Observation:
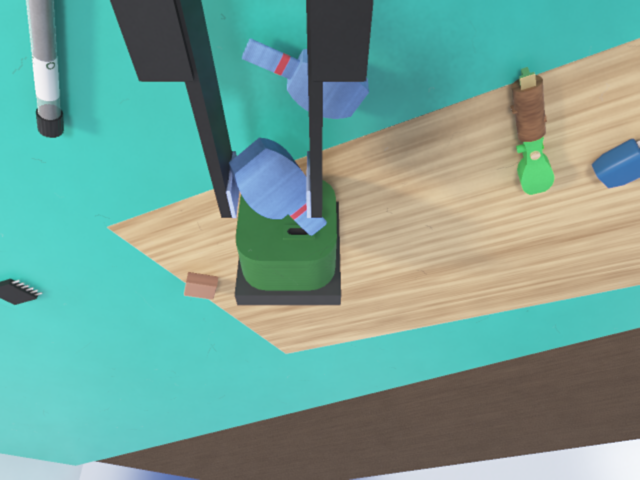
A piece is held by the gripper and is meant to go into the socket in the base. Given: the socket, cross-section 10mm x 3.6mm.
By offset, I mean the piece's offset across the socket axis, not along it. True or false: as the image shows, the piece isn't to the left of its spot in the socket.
True

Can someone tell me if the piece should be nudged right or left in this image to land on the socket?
It should be nudged left.

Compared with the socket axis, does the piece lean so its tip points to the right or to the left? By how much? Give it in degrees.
29.6 degrees right

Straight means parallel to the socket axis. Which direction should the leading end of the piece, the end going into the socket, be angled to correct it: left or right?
left

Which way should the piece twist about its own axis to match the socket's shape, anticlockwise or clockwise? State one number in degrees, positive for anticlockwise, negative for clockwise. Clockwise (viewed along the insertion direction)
-26.2

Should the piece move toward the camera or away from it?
away

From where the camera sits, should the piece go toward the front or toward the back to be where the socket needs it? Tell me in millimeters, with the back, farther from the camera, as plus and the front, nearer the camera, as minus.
+7.7 mm

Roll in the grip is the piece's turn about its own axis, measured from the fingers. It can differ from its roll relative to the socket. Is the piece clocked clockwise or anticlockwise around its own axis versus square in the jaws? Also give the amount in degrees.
26.4 degrees anticlockwise

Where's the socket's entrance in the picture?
(298, 231)

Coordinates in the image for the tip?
(318, 228)

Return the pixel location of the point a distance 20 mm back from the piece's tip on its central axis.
(291, 200)

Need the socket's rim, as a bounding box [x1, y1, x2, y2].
[287, 228, 310, 234]

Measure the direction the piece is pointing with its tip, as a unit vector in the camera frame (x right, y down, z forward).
[0.49, 0.49, 0.72]

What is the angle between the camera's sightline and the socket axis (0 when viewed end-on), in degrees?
36.2

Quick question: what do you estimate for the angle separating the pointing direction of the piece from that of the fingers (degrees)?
29.7

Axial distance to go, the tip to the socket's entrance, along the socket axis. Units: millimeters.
12.3 mm

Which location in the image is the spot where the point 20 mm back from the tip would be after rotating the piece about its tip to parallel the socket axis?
(317, 195)

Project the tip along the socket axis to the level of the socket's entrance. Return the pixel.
(318, 245)
